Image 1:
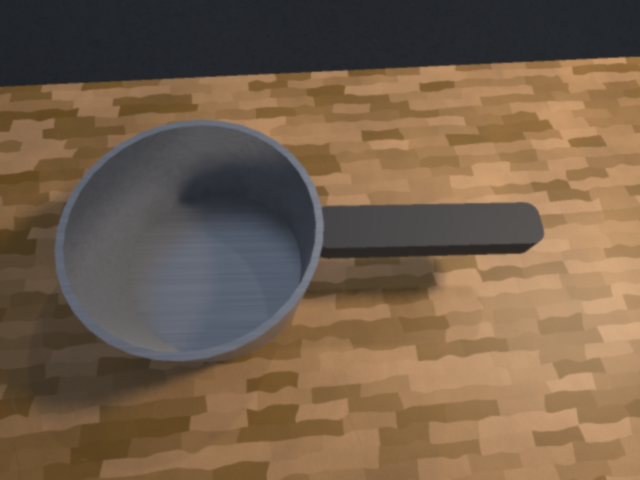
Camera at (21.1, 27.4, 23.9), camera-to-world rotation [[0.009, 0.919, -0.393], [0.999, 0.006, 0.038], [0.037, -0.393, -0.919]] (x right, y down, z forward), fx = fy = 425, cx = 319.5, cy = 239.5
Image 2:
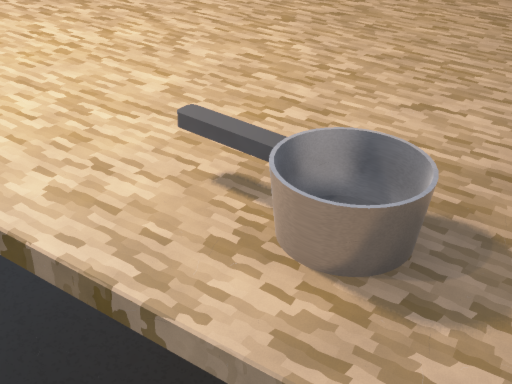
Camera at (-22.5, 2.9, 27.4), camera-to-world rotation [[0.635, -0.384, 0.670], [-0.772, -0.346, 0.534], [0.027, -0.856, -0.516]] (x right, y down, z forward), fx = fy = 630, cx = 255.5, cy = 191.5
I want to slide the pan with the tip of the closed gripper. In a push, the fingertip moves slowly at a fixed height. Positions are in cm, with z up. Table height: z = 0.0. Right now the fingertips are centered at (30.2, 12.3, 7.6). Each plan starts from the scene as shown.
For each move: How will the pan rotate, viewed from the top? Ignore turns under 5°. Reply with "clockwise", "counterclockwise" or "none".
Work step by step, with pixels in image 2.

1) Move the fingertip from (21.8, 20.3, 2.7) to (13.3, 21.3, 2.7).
Center of mass: (339, 203)
Path: (426, 169) to (362, 205)
Looking along the push, its line passes 1.6 cm left of the center of mass.
Pushing on the left turns it clockwise.
Answer: clockwise

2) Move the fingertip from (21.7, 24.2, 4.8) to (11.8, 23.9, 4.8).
Center of mass: (339, 203)
Path: (387, 132) to (324, 177)
Looking along the push, its line passes 0.9 cm right of the center of mass.
Pushing on the right turns it counterclockwise.
Answer: counterclockwise

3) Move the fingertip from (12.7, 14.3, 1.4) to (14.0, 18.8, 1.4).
Center of mass: (339, 203)
Path: (443, 262) to (394, 229)
Looking along the push, its line passes 2.2 cm right of the center of mass.
Pushing on the right turns it counterclockwise.
Answer: counterclockwise

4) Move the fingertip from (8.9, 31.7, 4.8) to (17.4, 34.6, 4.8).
Center of mass: (339, 203)
Path: (217, 156) to (258, 112)
Looking along the push, its line passes 9.5 cm left of the center of mass.
Pushing on the left turns it clockwise.
Answer: clockwise

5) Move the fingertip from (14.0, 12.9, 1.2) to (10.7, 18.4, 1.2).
Center of mass: (339, 203)
Path: (470, 263) to (375, 254)
Looking along the push, its line passes 4.2 cm left of the center of mass.
Pushing on the left turns it clockwise.
Answer: clockwise
